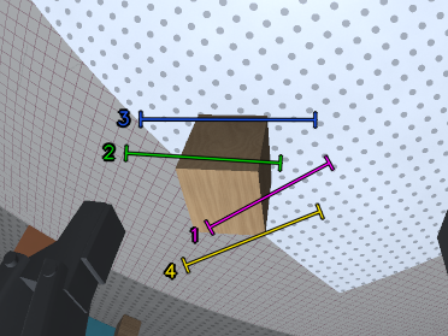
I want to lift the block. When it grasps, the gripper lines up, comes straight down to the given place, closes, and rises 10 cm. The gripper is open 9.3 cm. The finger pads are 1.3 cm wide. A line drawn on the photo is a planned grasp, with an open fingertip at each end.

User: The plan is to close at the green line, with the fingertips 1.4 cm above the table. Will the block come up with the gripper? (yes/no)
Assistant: yes
